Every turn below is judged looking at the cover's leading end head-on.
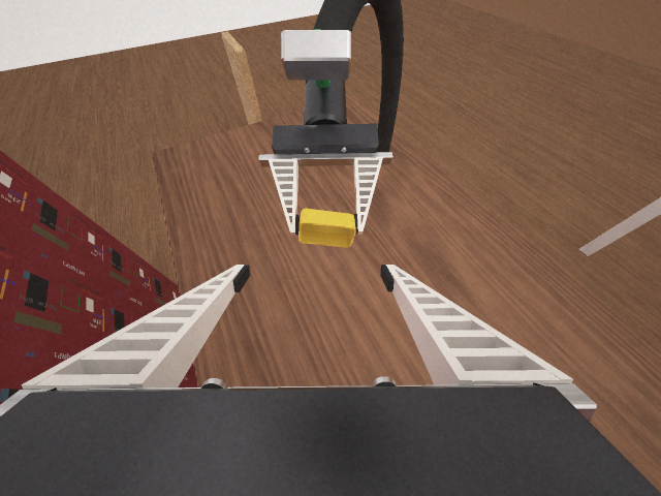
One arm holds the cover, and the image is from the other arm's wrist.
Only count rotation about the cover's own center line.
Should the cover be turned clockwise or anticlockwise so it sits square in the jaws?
Anticlockwise
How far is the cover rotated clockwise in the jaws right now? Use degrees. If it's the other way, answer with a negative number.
10.1
